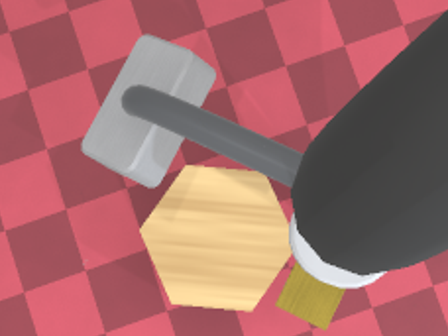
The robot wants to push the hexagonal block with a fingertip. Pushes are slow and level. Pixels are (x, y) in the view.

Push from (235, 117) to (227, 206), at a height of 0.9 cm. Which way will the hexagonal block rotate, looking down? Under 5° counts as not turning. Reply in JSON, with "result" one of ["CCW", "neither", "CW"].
{"result": "neither"}
